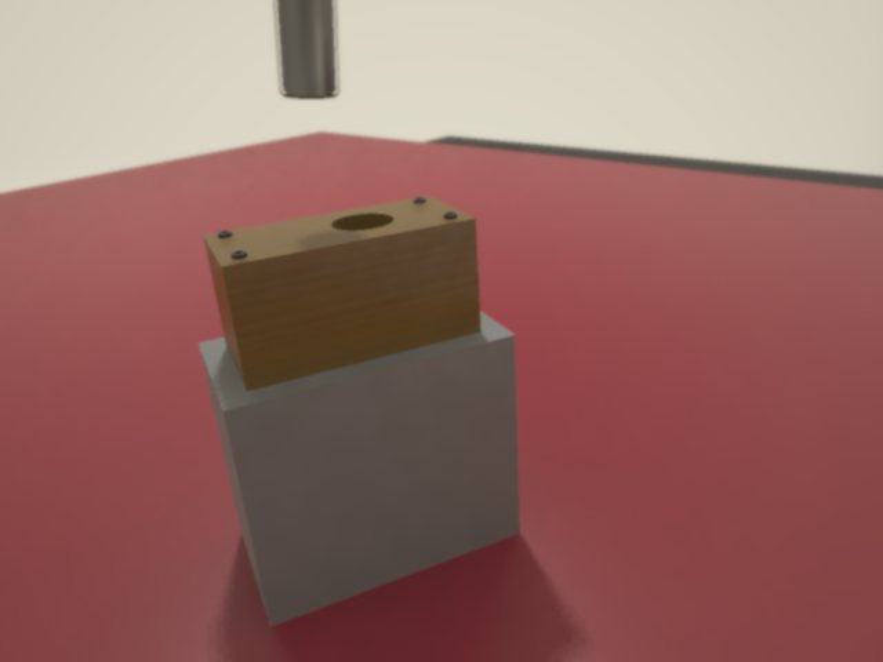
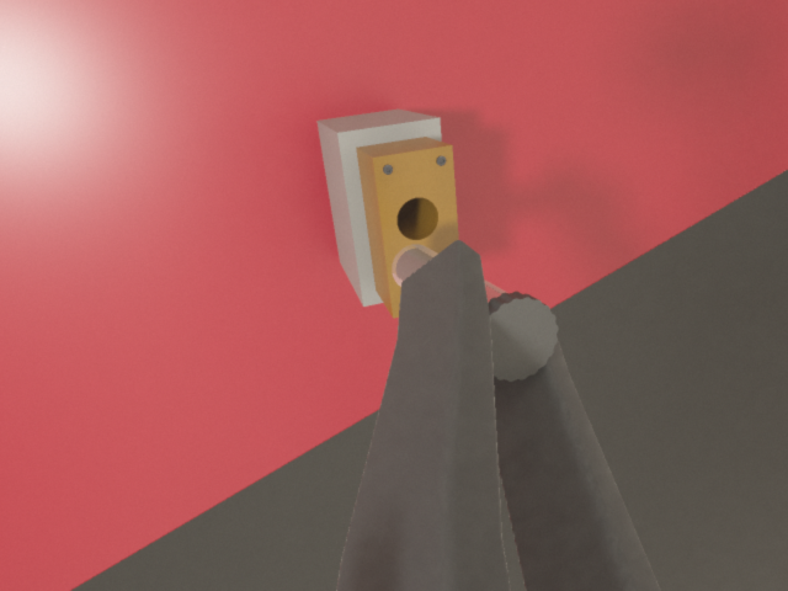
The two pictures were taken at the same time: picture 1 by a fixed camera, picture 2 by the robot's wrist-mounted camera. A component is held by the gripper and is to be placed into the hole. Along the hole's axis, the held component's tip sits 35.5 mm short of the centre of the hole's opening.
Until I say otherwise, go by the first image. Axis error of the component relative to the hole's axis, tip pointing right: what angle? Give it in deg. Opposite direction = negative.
-5
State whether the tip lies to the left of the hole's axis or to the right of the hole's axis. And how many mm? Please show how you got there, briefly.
Tip at [309, 95], hole at [362, 221]
Gap along the axis ≈ 35.5 mm
Pushed straight in, it lands at [326, 216]
Its miss has a component of 35.3 px left
Scale that way ≈ 3.35 px/mm
Offset = 35.3 / 3.35 = 10.5 mm
=> 10.5 mm left
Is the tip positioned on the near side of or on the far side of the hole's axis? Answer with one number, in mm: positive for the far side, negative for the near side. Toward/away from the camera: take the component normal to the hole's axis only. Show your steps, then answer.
The first image: tip at [309, 95], hole at [362, 221]
The second image: tip at [413, 266], hole at [417, 219]
Let g be the gap along the axis, d the offset away from the first image's camera, and s the offset to the right in the first image
s ≈ -10.5 mm
In the first image it looks 36.9 mm out along the axis: 0.97 g + 0.26 d + 0.01 s = 36.9
In the second image it looks 9.8 mm out along the axis: 0.37 g - 0.79 d - 0.48 s = 9.8
Solving: g = 35.3 mm, d = 10.5 mm
=> +10.5
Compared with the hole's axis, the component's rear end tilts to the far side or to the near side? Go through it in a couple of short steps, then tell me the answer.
If it were straight, the component would be seen about 85° from end-on
It's seen about 83° from end-on
Its rear end leans 85 - 83 = 2° to the near side, so its tip points to the far side
=> Near side
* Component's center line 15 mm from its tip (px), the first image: [307, 39]
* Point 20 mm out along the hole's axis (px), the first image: [354, 153]
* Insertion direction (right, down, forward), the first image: [0.07, 0.91, 0.41]
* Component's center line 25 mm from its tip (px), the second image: [438, 284]
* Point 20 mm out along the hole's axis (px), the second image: [432, 231]
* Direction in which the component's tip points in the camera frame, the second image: [-0.30, -0.28, 0.91]
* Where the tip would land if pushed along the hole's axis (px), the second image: [390, 240]
